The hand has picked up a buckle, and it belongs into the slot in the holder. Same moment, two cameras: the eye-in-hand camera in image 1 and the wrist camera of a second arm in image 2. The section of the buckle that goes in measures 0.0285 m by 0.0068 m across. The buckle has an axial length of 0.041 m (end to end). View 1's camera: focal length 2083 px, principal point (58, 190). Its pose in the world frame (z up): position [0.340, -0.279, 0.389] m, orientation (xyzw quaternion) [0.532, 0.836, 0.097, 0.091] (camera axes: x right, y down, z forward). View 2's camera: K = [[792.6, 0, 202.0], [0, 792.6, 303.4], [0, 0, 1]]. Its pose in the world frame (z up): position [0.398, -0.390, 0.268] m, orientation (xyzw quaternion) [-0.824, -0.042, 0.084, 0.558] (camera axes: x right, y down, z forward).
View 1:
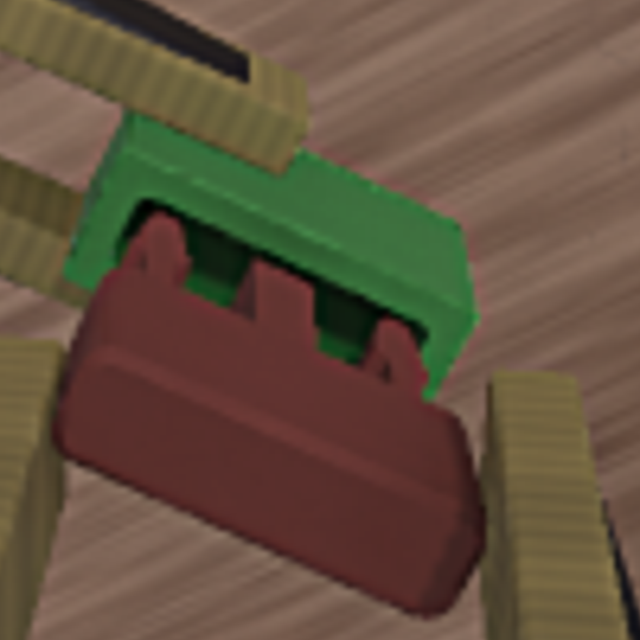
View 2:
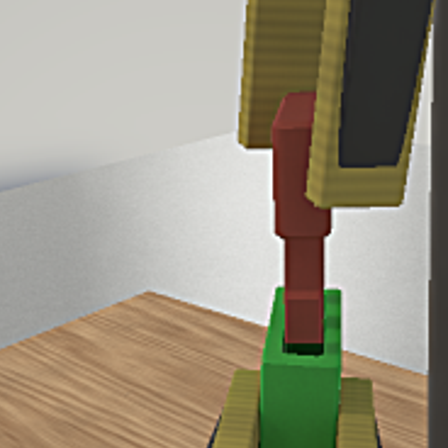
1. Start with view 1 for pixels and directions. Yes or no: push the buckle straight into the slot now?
No. Tilt the buckle's tail end 3° to the far side, pivoting on its leading end. Then guide it straight in.
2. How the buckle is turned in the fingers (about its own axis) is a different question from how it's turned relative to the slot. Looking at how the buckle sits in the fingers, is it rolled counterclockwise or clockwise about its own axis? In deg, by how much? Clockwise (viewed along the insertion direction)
23° clockwise
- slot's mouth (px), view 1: (268, 296)
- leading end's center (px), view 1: (266, 301)
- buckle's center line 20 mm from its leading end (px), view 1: (268, 384)
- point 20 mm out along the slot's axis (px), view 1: (264, 387)
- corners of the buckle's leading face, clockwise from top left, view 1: (154, 210), (411, 328), (377, 391), (122, 274)
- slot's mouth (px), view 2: (305, 321)
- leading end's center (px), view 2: (306, 314)
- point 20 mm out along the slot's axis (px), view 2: (311, 224)
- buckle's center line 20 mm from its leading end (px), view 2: (305, 216)
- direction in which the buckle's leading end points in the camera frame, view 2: [0.06, 0.92, 0.39]
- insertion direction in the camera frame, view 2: [0.00, 0.92, 0.40]
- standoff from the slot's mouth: 2 mm
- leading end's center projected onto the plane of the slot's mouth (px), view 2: (305, 321)
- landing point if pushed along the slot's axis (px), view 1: (266, 295)
